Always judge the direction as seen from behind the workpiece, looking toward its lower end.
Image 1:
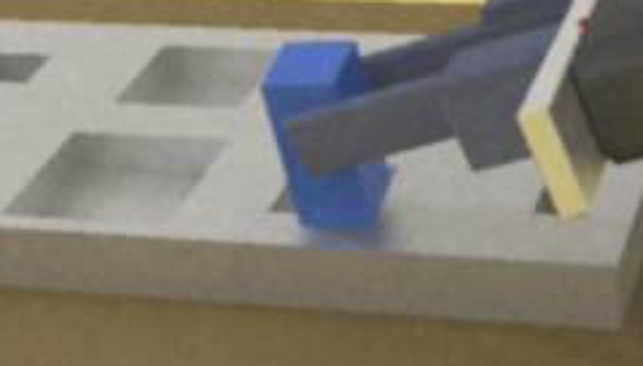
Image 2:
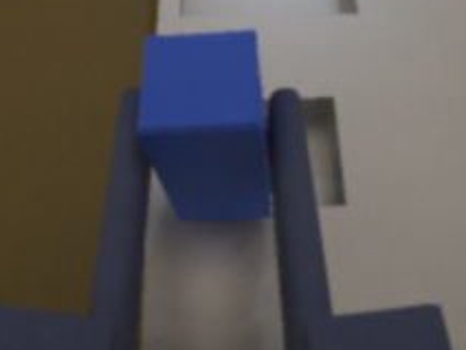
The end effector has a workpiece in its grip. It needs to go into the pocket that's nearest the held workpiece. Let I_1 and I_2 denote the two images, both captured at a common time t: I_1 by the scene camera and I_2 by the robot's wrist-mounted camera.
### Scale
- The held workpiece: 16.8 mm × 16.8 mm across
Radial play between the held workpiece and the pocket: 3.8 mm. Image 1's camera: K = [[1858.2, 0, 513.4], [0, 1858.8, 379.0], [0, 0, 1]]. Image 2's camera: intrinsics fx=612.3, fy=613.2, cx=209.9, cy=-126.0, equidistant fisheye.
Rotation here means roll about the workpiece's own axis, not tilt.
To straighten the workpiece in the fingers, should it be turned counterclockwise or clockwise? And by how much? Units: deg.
0 degrees
